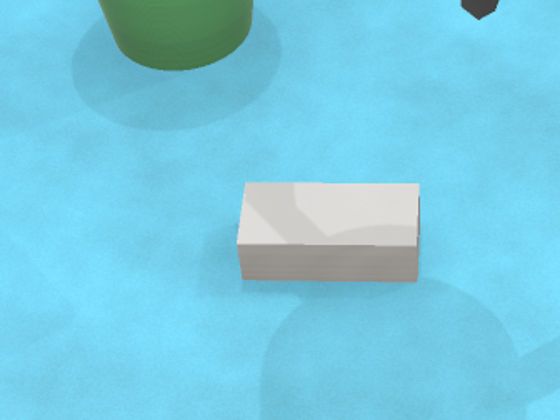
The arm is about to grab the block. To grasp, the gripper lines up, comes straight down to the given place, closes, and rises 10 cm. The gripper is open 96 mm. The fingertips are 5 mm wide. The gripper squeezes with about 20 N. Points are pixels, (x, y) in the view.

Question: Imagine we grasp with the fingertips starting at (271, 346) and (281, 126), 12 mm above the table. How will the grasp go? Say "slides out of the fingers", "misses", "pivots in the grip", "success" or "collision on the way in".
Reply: success
